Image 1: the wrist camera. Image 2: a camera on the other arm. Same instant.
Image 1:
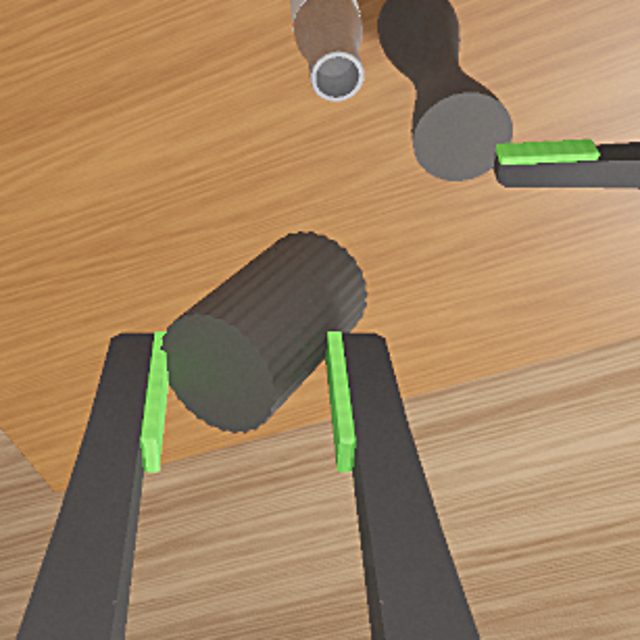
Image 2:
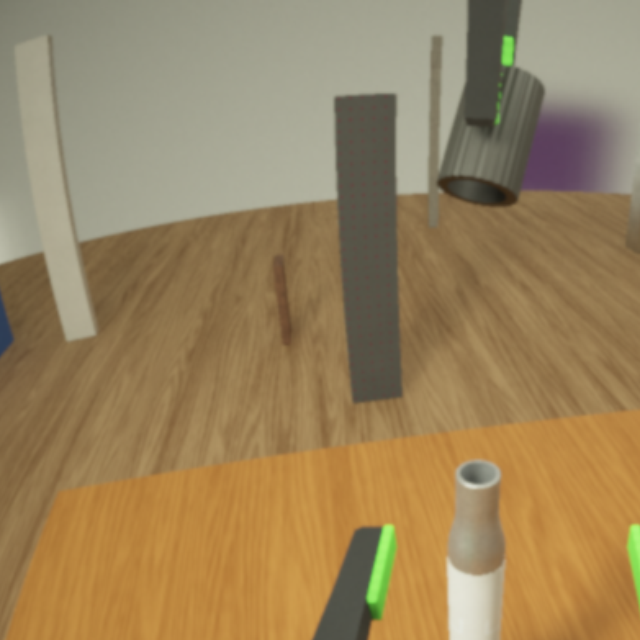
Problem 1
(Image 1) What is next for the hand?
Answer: Swing the grasped cap's tail end 29° right and 15° to the far side, pivoting on its leading end. Move the grasped cap 10.1 mm right and 1.7 mm to the near side. Then push it straight on.
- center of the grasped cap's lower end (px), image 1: [314, 284]
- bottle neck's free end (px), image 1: [337, 77]
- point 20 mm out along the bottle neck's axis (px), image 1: [345, 117]
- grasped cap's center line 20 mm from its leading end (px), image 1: [253, 340]
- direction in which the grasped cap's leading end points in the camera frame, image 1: [0.52, -0.42, 0.75]
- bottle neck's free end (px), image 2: [478, 473]
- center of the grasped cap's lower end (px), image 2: [477, 191]
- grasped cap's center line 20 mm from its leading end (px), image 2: [496, 118]
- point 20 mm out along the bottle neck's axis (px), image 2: [480, 410]
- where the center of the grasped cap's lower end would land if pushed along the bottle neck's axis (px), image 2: [470, 451]
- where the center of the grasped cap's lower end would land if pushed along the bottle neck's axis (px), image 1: [295, 91]

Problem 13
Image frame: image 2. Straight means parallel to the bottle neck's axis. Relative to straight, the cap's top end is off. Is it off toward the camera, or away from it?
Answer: away
